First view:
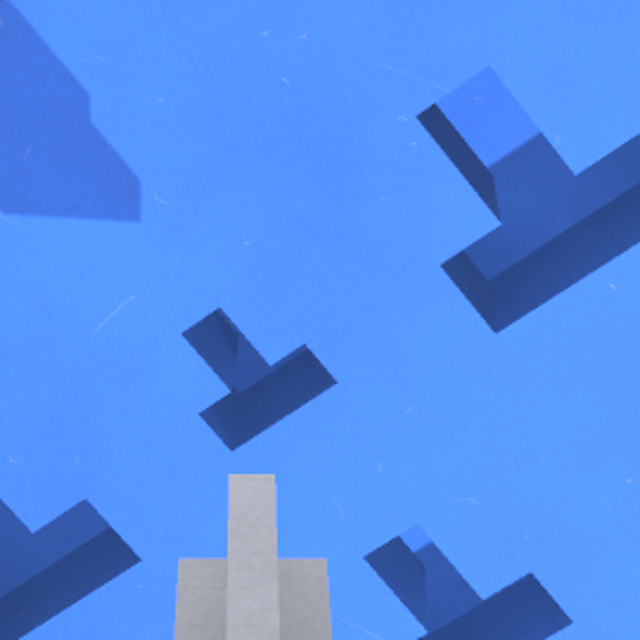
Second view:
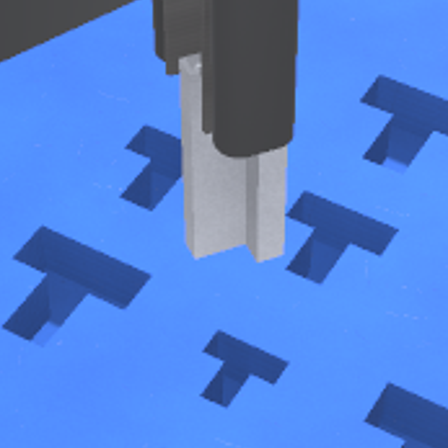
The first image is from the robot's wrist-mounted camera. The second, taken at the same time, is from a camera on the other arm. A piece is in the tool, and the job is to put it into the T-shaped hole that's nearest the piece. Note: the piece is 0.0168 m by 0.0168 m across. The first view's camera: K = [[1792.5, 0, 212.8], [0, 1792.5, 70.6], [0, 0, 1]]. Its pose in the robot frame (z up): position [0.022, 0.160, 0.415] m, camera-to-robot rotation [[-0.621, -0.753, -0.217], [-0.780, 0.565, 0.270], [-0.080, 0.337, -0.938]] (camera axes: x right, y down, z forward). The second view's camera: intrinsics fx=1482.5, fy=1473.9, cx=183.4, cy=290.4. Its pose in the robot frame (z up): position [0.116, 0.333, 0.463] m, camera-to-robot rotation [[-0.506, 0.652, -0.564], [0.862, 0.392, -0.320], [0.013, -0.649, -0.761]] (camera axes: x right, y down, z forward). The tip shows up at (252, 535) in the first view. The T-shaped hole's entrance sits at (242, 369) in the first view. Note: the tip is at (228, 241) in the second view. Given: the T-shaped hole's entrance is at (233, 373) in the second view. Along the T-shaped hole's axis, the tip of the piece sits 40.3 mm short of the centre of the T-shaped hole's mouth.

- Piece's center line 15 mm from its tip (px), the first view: (252, 615)
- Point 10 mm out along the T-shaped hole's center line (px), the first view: (237, 407)
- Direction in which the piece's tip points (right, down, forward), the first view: [0.02, -0.32, 0.95]
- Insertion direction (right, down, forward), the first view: [0.08, -0.34, 0.94]
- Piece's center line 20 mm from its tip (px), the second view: (228, 168)
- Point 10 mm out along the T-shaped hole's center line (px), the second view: (235, 345)
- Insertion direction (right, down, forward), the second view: [-0.01, 0.65, 0.76]
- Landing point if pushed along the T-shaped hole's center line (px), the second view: (222, 362)
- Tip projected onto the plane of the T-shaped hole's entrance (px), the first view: (270, 362)
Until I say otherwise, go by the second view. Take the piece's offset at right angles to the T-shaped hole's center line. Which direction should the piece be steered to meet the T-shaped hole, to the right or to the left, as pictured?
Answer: It should be steered to the right.
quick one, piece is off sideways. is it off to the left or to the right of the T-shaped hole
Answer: to the left
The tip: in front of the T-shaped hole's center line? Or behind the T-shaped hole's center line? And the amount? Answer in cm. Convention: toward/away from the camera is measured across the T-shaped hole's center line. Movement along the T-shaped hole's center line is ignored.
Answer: Behind, 0.29 cm
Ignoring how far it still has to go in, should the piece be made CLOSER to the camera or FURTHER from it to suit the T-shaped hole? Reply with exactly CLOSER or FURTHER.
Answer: CLOSER
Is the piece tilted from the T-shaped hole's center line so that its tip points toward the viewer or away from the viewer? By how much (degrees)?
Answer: Toward, 3 degrees
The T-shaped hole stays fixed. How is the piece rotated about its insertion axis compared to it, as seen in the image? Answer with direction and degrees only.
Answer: clockwise 38 degrees
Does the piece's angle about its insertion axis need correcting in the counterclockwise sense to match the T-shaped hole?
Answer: Yes.
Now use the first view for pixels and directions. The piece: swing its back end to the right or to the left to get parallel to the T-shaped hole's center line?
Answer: Left
